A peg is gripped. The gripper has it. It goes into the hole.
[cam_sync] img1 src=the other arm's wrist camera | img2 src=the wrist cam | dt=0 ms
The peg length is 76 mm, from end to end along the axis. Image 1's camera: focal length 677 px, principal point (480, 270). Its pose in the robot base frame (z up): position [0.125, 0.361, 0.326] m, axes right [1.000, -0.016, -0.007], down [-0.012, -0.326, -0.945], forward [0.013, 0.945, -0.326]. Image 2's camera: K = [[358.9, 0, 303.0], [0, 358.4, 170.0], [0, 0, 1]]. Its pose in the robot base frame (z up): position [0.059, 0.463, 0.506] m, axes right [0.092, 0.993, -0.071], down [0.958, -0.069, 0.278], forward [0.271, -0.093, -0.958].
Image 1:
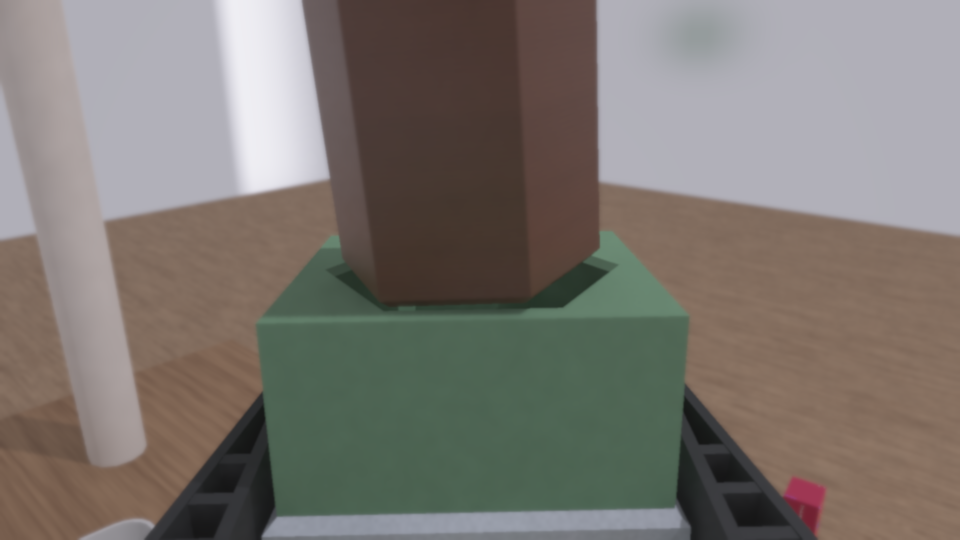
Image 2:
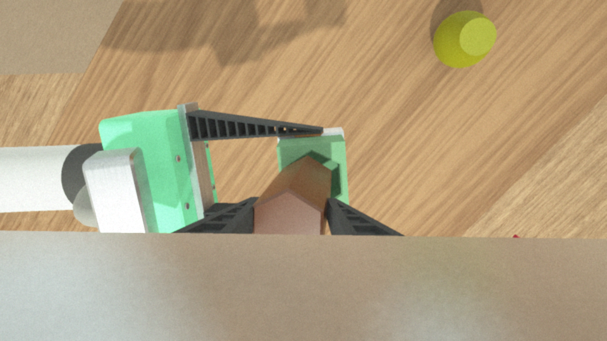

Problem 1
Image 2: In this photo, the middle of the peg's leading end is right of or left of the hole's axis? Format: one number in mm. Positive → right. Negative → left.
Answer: -4.1
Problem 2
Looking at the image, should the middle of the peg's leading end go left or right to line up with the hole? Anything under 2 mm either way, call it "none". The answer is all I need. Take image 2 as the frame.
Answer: right
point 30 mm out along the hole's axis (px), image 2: (314, 198)
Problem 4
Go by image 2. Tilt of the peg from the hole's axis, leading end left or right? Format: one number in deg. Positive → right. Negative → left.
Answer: 5
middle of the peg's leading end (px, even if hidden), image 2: (307, 182)
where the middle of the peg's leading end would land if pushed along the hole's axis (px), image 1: (469, 275)
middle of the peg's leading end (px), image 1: (469, 262)
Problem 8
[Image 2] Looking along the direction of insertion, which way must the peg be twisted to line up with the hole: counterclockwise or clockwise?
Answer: counterclockwise
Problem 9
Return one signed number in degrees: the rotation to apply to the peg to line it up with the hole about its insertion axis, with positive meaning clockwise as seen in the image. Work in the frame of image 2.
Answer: -6
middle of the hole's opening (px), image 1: (472, 267)
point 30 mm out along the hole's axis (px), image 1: (468, 34)
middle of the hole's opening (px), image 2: (313, 181)
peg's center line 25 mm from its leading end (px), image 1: (451, 61)
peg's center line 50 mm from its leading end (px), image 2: (295, 208)
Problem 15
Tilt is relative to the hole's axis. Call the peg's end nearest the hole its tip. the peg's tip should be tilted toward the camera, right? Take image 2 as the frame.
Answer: yes
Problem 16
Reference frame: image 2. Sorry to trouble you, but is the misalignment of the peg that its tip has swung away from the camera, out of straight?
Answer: Yes
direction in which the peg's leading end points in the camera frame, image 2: [0.12, -0.21, 0.97]
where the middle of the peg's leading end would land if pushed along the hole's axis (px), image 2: (307, 181)
